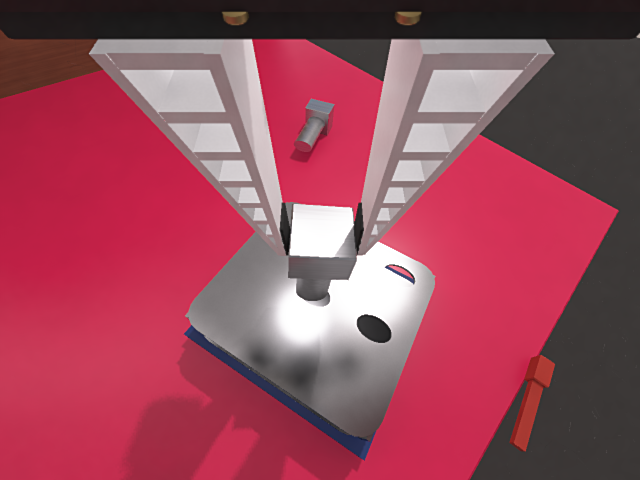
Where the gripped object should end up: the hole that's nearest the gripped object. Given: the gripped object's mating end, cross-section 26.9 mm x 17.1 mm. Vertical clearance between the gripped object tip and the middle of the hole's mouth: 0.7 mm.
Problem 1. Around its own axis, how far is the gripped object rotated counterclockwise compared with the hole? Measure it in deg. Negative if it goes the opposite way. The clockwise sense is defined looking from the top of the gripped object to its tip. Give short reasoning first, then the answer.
Across its tip, its midline runs from (295, 291) to (327, 292)
Matched to the hole, that would run from (298, 283) to (325, 299)
So it's rolled about 30° counterclockwise
Final answer: +30
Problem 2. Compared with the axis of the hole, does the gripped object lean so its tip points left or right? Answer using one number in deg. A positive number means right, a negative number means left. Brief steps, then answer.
Tip at (311, 291)
50 mm back along its center line: (317, 263)
If it were straight, that would be at (313, 262)
The difference has a component of 3.1 px right
At about 1.44 px/mm, that's 3.1 / 1.44 = 2.2 mm
Its top leans asin(2.2 / 50) = 3° that way, so its tip points left
Final answer: -3
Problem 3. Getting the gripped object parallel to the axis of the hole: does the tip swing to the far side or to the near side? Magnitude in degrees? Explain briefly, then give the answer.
If it were straight, the gripped object would be seen about 24° from end-on
It's seen about 24° from end-on
Its top leans 24 - 24 = 0°
Final answer: 0°
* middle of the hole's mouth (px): (314, 294)
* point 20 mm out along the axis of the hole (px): (315, 283)
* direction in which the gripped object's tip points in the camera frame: [-0.10, 0.53, 0.84]
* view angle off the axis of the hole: 23°
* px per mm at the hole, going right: 1.2
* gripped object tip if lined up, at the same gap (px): (314, 293)
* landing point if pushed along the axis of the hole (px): (311, 292)
